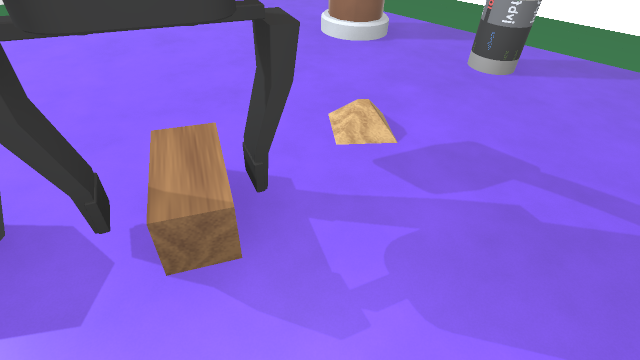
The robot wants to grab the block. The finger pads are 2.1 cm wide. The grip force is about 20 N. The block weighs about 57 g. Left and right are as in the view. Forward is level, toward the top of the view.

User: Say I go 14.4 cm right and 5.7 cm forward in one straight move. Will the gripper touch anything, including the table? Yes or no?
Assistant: Yes
